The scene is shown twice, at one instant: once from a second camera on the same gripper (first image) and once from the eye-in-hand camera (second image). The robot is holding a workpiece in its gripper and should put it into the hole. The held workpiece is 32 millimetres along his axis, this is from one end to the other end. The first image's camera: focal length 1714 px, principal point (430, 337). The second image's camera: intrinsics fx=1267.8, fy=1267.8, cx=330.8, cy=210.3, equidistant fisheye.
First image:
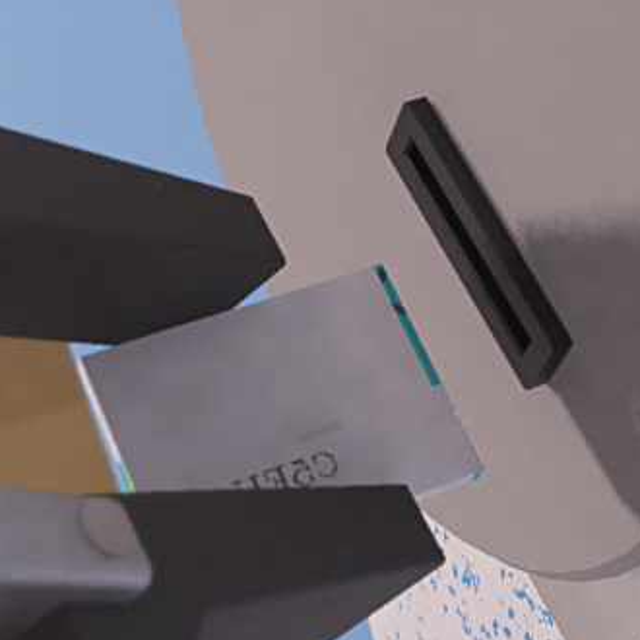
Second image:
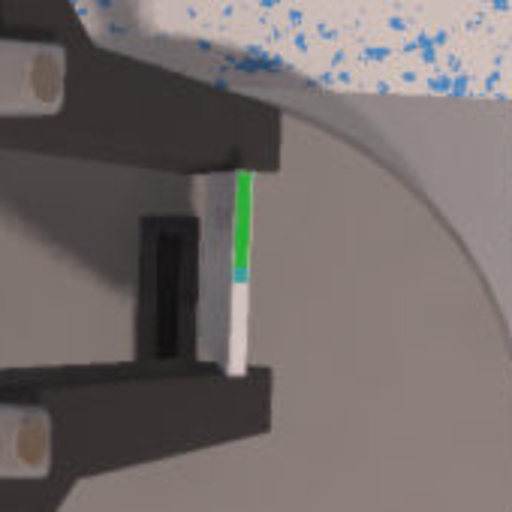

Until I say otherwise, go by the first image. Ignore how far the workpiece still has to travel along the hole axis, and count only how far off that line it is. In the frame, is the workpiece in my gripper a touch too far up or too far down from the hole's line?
down
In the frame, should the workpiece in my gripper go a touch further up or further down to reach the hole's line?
up
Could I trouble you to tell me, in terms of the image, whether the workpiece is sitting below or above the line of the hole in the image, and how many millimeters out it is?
Below, 10.5 mm
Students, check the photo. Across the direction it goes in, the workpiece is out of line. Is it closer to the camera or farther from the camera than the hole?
Farther
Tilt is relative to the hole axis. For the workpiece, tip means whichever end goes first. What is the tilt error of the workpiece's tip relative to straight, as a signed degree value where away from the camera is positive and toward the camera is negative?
-5°
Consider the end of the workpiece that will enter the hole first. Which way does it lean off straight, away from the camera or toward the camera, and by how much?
Toward the camera, 5°
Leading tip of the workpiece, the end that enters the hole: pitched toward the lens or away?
Toward the lens
